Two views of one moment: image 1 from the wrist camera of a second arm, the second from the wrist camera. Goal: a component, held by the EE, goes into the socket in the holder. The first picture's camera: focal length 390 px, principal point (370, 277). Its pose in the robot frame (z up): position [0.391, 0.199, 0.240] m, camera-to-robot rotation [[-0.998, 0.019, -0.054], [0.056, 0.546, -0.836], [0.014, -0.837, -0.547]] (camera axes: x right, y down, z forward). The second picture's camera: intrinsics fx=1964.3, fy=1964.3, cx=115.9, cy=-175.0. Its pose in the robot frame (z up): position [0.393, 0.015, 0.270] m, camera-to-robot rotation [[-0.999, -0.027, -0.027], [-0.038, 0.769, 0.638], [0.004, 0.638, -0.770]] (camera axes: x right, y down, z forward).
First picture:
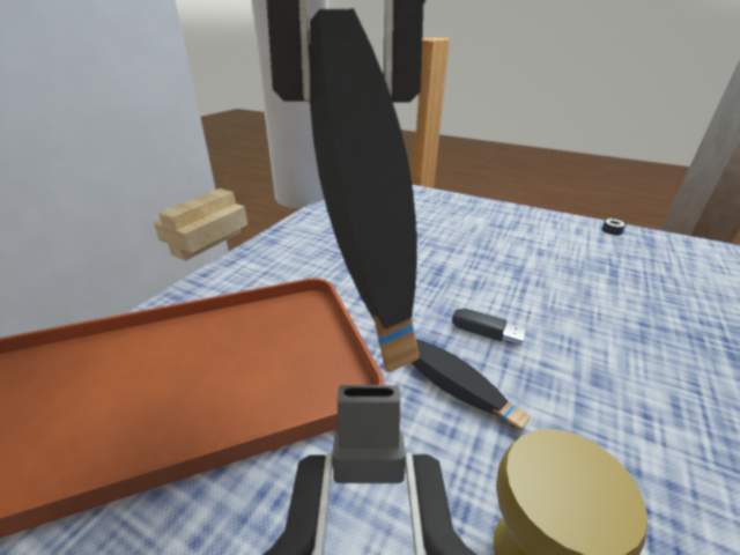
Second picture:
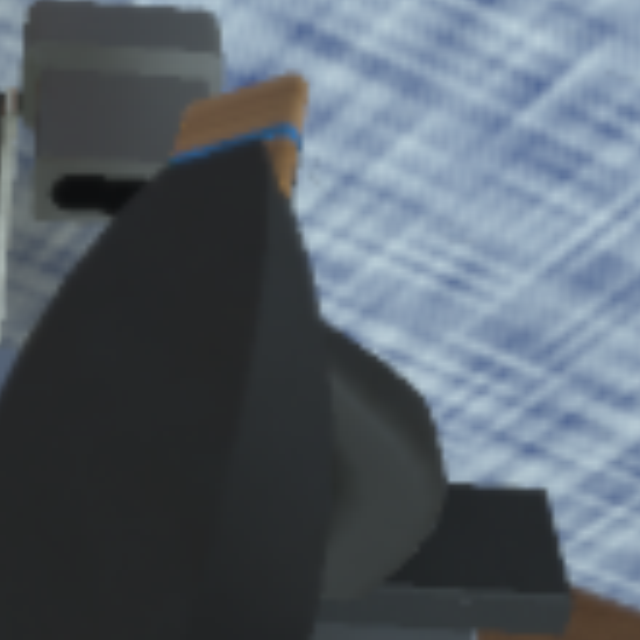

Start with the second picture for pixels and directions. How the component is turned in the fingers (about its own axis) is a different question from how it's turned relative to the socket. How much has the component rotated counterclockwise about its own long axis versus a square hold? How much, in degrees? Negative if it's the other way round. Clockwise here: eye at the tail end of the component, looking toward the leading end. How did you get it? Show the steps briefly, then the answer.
Across its leading end, its midline runs from (190, 116) to (304, 81)
Square in the fingers, that would run from (185, 93) to (309, 105)
So it's rolled about 25° counterclockwise
Answer: 25
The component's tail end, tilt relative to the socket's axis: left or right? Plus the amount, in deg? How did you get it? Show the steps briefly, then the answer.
Leading end at (247, 99)
50 mm back along its center line: (136, 549)
If it were straight, that would be at (314, 606)
The difference has a component of 173.4 px left
At about 18.41 px/mm, that's 173.4 / 18.41 = 9.4 mm
Its tail end leans asin(9.4 / 50) = 11° that way, so its leading end points right
Answer: left, 11 degrees
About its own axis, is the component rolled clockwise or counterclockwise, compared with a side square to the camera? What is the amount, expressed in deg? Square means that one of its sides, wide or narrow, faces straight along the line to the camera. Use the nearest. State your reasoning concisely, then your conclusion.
Across its leading end, its midline runs from (190, 116) to (304, 81)
Square to the camera, that would run from (186, 83) to (308, 114)
So it's rolled about 35° counterclockwise
Answer: counterclockwise, 35 degrees
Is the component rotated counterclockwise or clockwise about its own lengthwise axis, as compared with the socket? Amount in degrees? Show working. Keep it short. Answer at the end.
Across its leading end, its midline runs from (190, 116) to (304, 81)
Matched to the socket, that would run from (186, 88) to (309, 110)
So it's rolled about 30° counterclockwise
Answer: counterclockwise, 30 degrees
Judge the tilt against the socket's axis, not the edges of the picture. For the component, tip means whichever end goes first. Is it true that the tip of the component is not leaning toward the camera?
Yes
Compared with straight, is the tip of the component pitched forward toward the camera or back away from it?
The tip is pitched back away from the camera.
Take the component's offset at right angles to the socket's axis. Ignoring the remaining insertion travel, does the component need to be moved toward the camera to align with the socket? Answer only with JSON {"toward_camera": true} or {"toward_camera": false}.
{"toward_camera": false}
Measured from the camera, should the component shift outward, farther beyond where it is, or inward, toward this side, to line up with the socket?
Outward
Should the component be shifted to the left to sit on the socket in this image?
Yes
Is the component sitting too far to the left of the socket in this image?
No
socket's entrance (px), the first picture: (368, 392)
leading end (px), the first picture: (402, 364)
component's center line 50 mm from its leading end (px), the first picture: (362, 165)
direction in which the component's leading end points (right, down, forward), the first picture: [0.20, 0.94, 0.27]
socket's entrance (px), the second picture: (124, 196)
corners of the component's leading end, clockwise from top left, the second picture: (185, 105), (299, 70), (310, 93), (196, 127)
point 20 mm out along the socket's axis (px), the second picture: (128, 365)
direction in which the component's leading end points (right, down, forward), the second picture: [0.18, -0.36, 0.92]
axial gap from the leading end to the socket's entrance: 0.9 mm
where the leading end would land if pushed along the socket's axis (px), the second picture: (246, 92)
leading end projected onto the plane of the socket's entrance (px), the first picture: (402, 367)
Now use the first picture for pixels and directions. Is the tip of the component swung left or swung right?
It's swung right.
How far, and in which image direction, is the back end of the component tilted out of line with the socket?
12° to the left
